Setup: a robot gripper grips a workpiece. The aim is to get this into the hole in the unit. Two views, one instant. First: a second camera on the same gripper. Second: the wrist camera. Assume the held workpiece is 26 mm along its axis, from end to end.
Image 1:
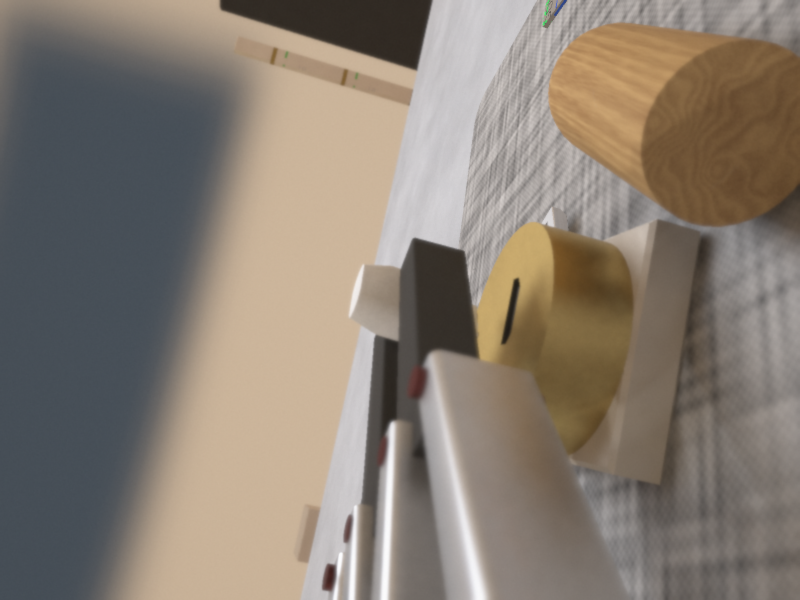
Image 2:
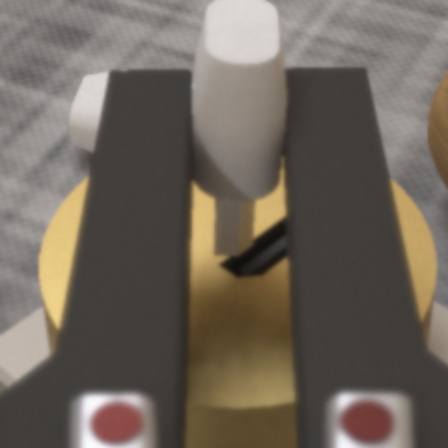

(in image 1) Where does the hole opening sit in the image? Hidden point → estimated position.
(511, 310)
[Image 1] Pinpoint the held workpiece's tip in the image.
(473, 327)
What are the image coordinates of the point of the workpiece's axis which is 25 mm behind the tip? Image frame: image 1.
(362, 292)
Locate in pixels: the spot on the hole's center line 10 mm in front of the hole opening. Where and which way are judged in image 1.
(467, 299)
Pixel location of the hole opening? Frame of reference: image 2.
(274, 244)
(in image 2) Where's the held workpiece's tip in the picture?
(233, 217)
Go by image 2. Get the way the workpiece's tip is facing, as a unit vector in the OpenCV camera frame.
[-0.03, 0.81, 0.58]
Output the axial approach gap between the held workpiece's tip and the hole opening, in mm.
6.8 mm
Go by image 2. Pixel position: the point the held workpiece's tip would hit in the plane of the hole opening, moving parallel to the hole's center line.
(233, 259)
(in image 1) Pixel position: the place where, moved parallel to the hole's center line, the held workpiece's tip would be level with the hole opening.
(503, 335)
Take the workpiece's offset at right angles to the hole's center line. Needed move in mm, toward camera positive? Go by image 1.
1.0 mm
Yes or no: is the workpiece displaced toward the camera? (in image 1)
No
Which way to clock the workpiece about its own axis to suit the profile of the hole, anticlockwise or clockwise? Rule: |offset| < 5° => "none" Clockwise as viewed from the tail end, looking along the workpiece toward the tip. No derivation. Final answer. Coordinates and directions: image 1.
clockwise
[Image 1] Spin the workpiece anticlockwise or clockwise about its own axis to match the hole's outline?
clockwise
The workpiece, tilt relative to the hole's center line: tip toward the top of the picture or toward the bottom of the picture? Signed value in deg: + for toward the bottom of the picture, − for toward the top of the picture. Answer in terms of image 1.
4
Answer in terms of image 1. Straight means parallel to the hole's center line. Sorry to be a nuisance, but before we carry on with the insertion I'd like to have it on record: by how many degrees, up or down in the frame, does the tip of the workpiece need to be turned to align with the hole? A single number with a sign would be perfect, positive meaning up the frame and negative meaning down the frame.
+4°
